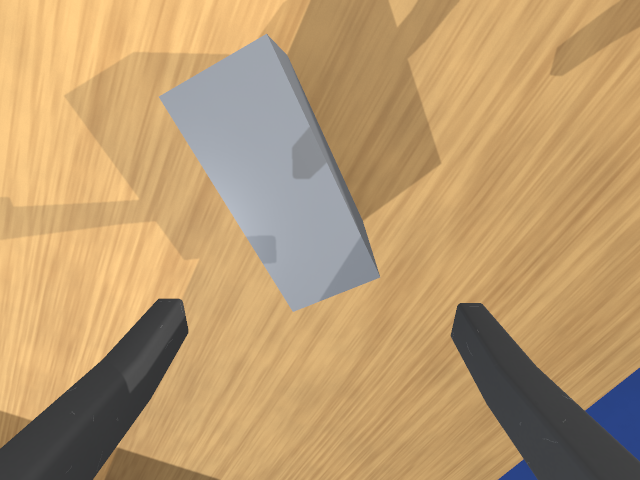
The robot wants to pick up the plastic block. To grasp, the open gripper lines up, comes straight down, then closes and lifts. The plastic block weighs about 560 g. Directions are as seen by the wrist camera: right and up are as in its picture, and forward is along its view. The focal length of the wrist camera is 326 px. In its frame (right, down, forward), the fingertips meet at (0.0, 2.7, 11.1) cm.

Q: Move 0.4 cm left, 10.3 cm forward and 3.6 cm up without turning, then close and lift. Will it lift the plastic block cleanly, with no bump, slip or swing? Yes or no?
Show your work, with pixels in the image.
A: Open fingertips: (244, 224) and (382, 226)
Their height above the table: 4.7 cm
Way in: clear.
The fingers overlap it by 4.1 cm from their tips.
Width at the pads: 6.7 cm
Once gripped, the pads press on it about 25° from head-on.
Weight: about 560 g
Center of mass: (290, 176), 3.6 cm horizontally from the middle of where it's gripped
That's more twist than the pads can resist.
Answer: No

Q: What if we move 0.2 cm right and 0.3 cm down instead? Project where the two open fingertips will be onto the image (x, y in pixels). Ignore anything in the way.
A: (192, 325) and (460, 329)

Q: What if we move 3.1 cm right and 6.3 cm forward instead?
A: (293, 289) and (464, 291)

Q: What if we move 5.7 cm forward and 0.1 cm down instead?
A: (231, 293) and (408, 295)

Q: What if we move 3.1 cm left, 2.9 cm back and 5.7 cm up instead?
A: (15, 118) and (379, 122)

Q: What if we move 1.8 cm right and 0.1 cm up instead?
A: (238, 315) and (506, 319)

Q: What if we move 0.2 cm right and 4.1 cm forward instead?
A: (225, 295) and (421, 298)

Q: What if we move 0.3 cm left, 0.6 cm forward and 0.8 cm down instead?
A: (184, 333) and (437, 337)

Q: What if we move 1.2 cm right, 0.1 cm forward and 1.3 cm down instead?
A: (221, 353) and (487, 357)
